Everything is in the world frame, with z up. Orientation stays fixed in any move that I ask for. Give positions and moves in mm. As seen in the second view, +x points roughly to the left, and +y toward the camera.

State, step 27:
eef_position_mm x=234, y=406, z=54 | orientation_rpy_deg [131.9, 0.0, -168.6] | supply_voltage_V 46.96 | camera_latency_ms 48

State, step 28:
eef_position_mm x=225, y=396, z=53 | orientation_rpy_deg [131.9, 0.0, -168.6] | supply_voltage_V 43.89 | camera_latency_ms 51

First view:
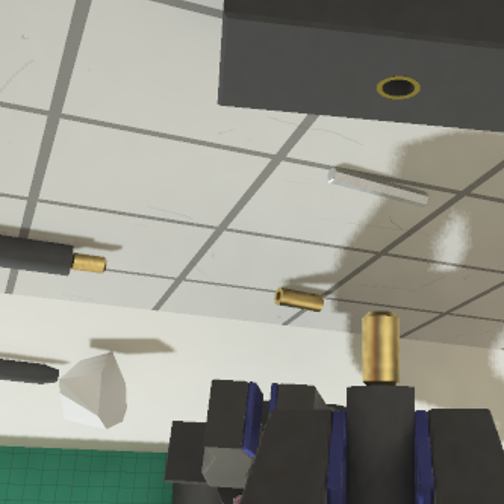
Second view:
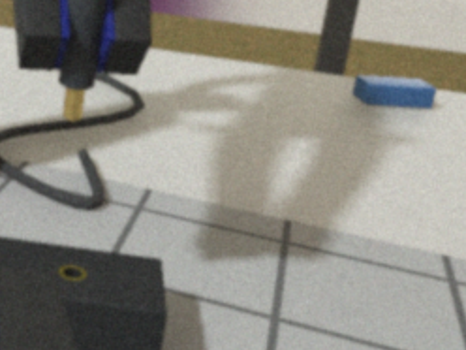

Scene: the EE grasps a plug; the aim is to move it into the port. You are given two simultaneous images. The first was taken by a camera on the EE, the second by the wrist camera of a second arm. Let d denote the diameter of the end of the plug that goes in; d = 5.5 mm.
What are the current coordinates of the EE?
x=225, y=396, z=53
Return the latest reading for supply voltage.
43.89 V
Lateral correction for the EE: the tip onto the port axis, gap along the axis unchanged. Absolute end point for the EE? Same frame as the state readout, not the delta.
x=220, y=404, z=53
